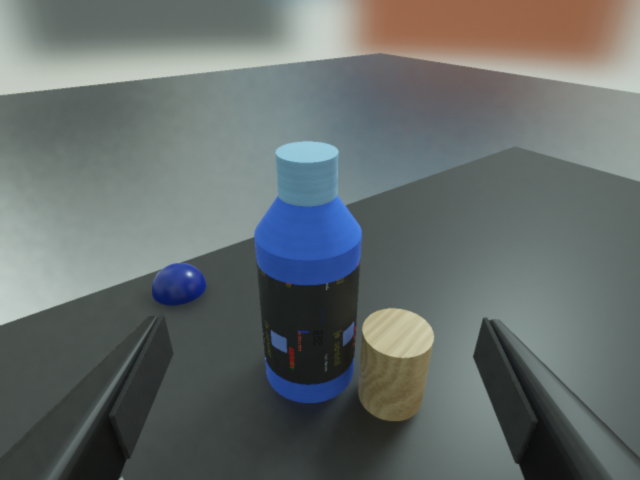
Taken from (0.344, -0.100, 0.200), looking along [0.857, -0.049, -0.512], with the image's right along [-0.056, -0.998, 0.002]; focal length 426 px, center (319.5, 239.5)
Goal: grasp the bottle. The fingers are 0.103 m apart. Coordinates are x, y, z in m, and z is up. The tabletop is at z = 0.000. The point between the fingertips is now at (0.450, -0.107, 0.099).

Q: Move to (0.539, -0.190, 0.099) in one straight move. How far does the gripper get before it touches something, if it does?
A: About 0.067 m

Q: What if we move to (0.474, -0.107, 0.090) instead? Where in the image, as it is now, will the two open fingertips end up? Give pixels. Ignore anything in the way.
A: (188, 308) and (450, 311)

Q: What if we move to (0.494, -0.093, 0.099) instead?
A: (161, 262) and (405, 264)

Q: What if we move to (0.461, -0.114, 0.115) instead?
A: (190, 275) and (495, 278)

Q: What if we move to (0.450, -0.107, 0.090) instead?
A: (174, 354) and (472, 357)

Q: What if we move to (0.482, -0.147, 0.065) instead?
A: (293, 337) and (525, 339)

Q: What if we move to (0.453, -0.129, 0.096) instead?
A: (237, 332) and (535, 335)

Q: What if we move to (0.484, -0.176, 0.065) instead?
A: (356, 332) and (585, 334)

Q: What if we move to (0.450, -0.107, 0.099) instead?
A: (169, 334) and (477, 337)
